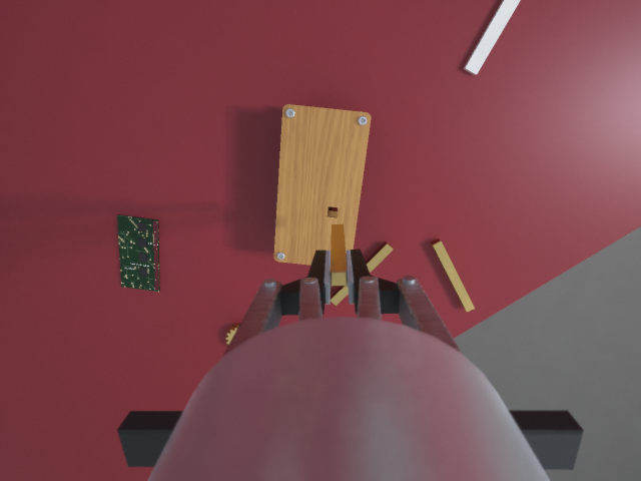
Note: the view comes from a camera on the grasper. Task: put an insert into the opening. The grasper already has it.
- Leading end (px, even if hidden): (337, 229)
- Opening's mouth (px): (332, 212)
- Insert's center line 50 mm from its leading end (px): (338, 259)
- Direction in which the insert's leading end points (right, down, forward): [0.04, -0.33, 0.94]
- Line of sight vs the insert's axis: 17.6 degrees
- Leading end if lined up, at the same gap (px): (332, 226)
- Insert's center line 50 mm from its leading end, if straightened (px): (338, 258)
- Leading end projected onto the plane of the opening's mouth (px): (337, 215)

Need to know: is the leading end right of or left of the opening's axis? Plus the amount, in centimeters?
Right, 0.33 cm

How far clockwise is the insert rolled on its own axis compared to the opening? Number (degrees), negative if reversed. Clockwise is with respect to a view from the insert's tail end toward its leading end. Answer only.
-7.9

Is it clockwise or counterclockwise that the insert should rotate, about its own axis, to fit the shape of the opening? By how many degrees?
Clockwise, 7.9 degrees

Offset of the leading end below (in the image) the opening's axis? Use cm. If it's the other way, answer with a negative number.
+0.24
